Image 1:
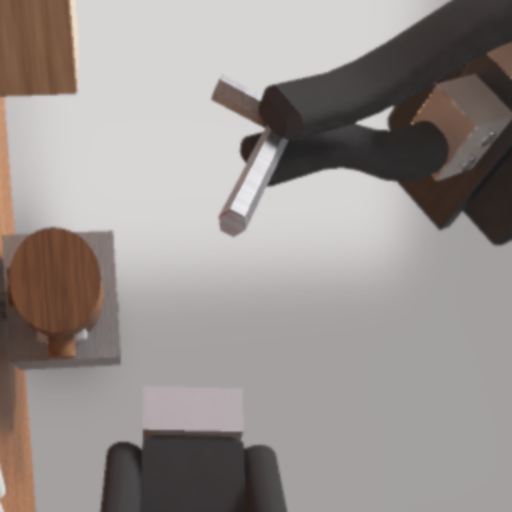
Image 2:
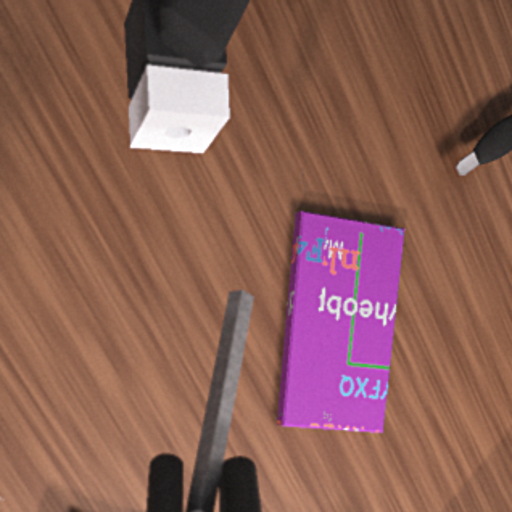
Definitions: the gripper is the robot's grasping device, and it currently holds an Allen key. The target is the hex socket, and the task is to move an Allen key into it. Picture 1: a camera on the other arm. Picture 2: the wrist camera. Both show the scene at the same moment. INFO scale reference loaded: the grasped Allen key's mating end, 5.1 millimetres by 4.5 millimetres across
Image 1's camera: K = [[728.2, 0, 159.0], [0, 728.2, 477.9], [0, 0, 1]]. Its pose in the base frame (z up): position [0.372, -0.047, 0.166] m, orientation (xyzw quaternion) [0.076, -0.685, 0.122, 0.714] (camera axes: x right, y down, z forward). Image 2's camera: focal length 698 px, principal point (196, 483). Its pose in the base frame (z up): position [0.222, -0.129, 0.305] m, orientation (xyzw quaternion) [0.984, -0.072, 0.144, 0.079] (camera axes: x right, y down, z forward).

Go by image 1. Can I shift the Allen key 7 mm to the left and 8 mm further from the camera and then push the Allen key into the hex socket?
Not yet. Swing the Allen key's rear end 15.2° to the left and 21.6° nearer to the camera, pivoting on its leading end. Roll it 15.7° clockwise, as seen from its rear end. Then make that move, and push it straight in.
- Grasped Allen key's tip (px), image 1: (231, 224)
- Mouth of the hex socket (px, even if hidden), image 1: (190, 409)
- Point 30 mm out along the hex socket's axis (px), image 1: (190, 256)
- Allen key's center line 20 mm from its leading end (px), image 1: (257, 171)
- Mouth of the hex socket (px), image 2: (178, 132)
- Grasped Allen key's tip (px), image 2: (240, 296)
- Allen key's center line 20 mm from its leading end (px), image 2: (221, 397)
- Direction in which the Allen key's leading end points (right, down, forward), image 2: [0.18, -0.93, 0.32]
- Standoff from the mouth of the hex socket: 30 mm
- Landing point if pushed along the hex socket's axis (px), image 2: (233, 121)
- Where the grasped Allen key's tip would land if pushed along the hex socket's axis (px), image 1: (235, 384)
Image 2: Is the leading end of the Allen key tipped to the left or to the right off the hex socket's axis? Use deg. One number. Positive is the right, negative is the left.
12.4
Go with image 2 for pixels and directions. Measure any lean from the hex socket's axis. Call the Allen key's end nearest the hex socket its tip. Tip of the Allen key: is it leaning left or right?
Right.
